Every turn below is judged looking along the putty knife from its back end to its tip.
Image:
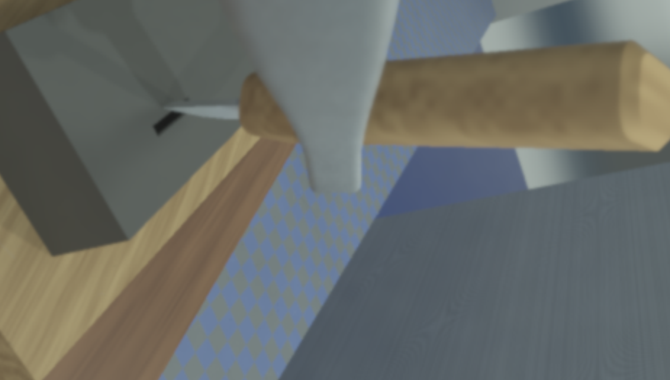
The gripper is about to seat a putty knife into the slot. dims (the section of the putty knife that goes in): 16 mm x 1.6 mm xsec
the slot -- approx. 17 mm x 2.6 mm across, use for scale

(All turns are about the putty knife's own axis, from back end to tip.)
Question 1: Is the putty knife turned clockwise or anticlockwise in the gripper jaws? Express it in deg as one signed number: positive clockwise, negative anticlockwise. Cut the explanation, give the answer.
-11.6
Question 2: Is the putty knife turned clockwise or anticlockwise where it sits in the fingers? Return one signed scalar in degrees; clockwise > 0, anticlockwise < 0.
-11.6
